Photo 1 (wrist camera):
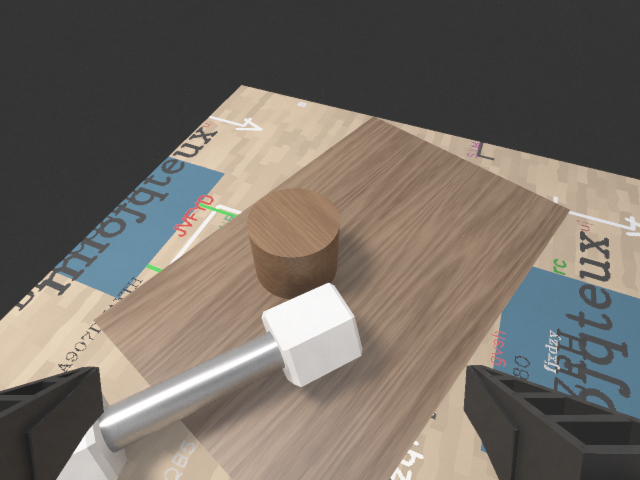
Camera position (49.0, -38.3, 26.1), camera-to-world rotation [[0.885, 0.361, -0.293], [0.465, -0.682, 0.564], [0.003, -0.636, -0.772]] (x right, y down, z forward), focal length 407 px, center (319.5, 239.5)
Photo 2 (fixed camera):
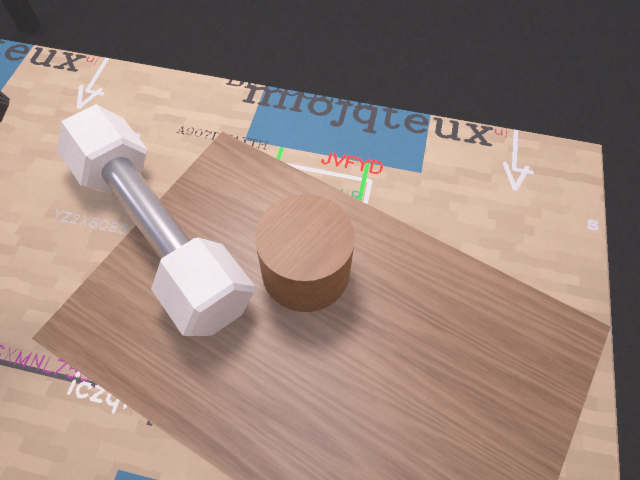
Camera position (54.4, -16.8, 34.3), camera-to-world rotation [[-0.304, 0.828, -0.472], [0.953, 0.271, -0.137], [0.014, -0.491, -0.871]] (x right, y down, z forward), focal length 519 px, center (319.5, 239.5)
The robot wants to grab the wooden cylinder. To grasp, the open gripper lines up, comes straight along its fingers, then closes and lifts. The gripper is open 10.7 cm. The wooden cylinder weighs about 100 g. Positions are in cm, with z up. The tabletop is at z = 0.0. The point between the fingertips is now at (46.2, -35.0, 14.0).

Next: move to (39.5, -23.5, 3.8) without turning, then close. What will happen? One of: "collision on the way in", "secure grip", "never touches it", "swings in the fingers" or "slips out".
secure grip

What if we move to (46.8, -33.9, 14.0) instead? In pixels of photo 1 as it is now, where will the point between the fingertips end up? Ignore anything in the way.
(322, 365)

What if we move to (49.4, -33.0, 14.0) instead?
(411, 378)

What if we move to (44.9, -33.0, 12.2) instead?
(287, 340)

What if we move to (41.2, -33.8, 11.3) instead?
(197, 327)
